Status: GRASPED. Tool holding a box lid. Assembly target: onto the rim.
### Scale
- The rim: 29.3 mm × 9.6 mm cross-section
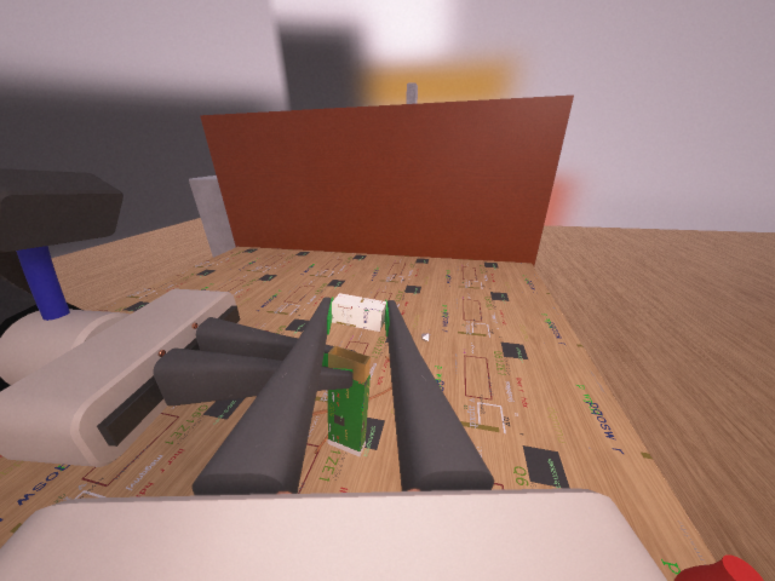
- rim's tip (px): (349, 354)
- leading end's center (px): (358, 322)
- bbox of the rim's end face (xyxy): [328, 345, 370, 365]
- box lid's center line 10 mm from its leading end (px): (359, 309)
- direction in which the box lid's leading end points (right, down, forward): [-0.09, 0.88, 0.47]
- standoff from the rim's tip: 27.7 mm
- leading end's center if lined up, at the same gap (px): (350, 323)
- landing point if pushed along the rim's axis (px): (357, 353)

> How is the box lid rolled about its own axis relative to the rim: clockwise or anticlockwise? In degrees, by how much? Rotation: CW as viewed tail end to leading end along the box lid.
anticlockwise, 7.1 degrees

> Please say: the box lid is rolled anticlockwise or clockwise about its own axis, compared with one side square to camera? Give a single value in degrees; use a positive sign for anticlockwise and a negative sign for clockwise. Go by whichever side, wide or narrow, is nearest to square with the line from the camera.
-15.7

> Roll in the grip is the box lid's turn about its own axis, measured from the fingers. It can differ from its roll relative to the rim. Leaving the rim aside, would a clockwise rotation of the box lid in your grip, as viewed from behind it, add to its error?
Yes

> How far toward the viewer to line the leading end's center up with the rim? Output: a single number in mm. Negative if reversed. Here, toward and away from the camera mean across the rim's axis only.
1.5

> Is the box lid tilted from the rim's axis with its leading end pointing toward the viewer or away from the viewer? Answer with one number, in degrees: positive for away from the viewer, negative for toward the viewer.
0.0

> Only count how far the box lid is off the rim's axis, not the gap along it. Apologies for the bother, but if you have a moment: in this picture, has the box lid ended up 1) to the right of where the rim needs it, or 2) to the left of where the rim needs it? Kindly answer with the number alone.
1

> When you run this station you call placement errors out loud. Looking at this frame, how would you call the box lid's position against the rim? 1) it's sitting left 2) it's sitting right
2
